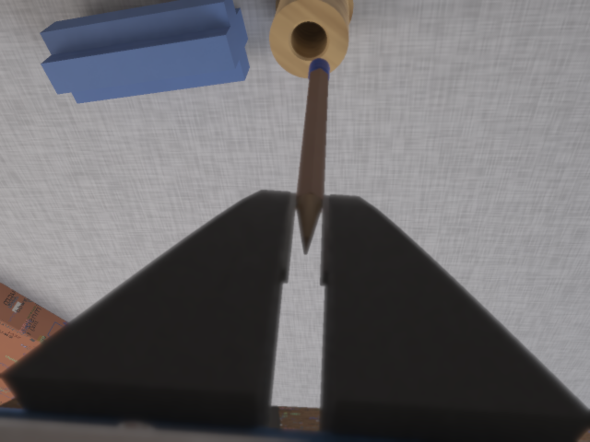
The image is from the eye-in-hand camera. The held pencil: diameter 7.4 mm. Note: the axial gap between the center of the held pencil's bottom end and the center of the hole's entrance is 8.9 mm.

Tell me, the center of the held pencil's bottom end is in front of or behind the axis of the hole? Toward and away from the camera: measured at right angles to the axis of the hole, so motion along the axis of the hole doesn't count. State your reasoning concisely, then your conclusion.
Leading end at (319, 66), hole at (308, 40)
Gap along the axis ≈ 8.9 mm
Pushed straight in, it lands at (320, 56)
Its miss has a component of 14.2 px away from the viewer
Scale that way ≈ 2.69 px/mm
Offset = 14.2 / 2.69 = 5.3 mm
=> Behind
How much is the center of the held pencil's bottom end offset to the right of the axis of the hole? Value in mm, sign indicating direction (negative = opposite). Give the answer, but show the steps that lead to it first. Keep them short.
Leading end at (319, 66), hole at (308, 40)
Gap along the axis ≈ 8.9 mm
Pushed straight in, it lands at (320, 56)
Its miss has a component of 13.8 px to the right
Scale that way ≈ 2.73 px/mm
Offset = 13.8 / 2.73 = 5.1 mm
=> 5.1
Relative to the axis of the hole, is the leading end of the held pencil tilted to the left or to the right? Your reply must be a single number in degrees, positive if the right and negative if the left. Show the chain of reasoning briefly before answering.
Leading end at (319, 66)
50 mm back along its center line: (313, 141)
If it were straight, that would be at (311, 142)
The difference has a component of 2.4 px to the right
At about 3.62 px/mm, that's 2.4 / 3.62 = 0.7 mm
Its rear end leans asin(0.7 / 50) = 1° that way, so its leading end points to the left
=> -1
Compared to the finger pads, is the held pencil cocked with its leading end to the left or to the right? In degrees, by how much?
0 deg
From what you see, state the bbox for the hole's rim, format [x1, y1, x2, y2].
[290, 22, 327, 58]
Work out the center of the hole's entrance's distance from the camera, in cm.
18.2 cm
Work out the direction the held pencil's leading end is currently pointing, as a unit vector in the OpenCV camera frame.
[0.06, -0.65, 0.75]
